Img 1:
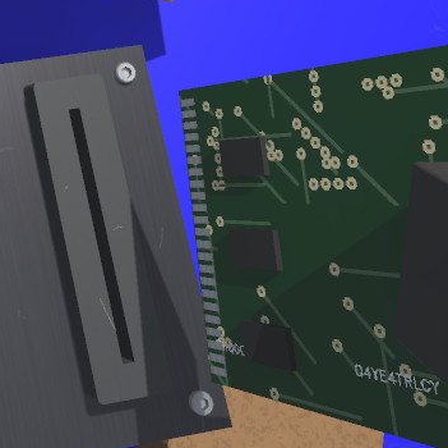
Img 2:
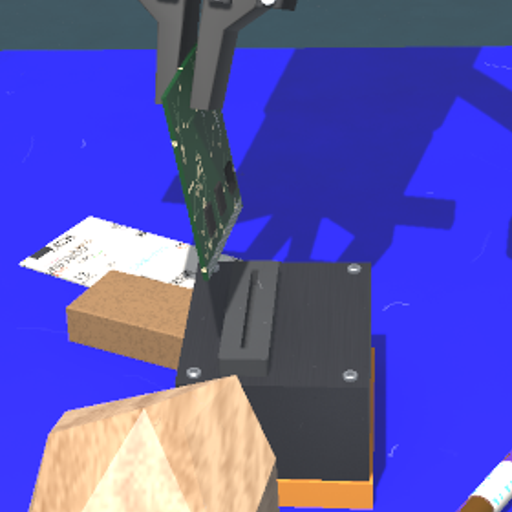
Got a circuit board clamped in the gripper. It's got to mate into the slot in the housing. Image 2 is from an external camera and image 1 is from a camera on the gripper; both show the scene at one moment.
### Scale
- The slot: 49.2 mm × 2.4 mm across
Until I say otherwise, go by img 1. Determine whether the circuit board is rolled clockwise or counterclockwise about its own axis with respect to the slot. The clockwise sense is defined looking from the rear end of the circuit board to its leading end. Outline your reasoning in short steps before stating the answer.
Across its leading end, its midline runs from (181, 93) to (214, 378)
Matched to the slot, that would run from (165, 94) to (231, 375)
So it's rolled about 8° clockwise
Answer: Clockwise

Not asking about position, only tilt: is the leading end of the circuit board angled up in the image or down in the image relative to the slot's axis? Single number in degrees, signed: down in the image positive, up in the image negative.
2

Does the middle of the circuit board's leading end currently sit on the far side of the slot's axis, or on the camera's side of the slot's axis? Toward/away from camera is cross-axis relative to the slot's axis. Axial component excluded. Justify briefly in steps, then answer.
Img 1: leading end at (197, 230), slot at (100, 231)
Img 2: leading end at (224, 242), slot at (249, 307)
Let g be the gap along the axis, d the offset away from img 1's camera, and s the offset downward in img 1
s ≈ -2.3 mm
In img 1 it looks 15.8 mm out along the axis: 0.4 g + 0.92 d + 0.01 s = 15.8
In img 2 it looks 20.6 mm out along the axis: 0.86 g + 0.17 d + 0.48 s = 20.6
Solving: g = 23.9 mm, d = 6.8 mm
Answer: Far side

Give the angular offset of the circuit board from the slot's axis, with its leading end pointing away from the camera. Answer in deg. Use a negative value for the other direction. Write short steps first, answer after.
If it were straight, the circuit board would be seen about 29° from end-on
It's seen about 38° from end-on
Its rear end leans 38 - 29 = 9° away from the camera, so its leading end points towards the camera
Answer: -9

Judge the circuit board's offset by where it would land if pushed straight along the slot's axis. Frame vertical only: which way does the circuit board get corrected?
Toward the bottom

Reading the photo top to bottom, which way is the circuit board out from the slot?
Toward the top
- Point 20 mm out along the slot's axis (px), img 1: (148, 238)
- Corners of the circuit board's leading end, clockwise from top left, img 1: (178, 93), (185, 93), (218, 377), (210, 378)
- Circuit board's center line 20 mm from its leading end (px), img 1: (286, 235)
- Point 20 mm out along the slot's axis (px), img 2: (247, 252)
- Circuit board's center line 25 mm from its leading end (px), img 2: (208, 172)
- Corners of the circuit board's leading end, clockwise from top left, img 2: (238, 207), (242, 207), (209, 280), (204, 280)
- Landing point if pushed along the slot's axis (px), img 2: (227, 308)
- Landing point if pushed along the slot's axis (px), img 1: (134, 223)
